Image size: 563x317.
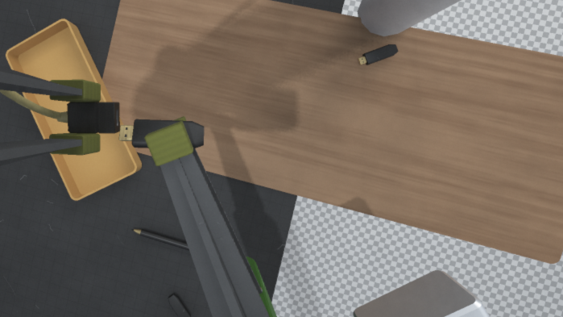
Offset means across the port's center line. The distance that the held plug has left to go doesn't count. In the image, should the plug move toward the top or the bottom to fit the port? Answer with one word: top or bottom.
top

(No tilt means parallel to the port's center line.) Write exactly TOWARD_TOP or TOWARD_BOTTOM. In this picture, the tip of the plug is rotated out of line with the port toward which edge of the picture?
TOWARD_TOP

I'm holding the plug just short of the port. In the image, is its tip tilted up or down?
Up
